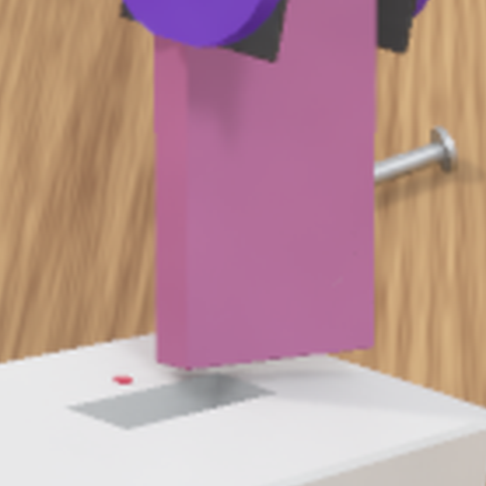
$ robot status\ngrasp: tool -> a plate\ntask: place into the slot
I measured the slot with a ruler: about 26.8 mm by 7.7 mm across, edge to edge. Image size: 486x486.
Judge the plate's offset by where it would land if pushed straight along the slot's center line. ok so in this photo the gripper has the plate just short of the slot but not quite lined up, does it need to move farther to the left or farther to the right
farther to the left

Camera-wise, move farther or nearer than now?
Nearer

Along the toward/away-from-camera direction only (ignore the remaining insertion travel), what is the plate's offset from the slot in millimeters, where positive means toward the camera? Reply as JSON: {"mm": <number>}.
{"mm": -14.9}

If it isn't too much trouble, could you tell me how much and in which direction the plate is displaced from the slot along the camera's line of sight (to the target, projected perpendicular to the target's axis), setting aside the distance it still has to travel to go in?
14.9 mm away from the camera

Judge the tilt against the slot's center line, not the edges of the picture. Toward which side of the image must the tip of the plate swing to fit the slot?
Left

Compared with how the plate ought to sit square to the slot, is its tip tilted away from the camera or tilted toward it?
Toward it
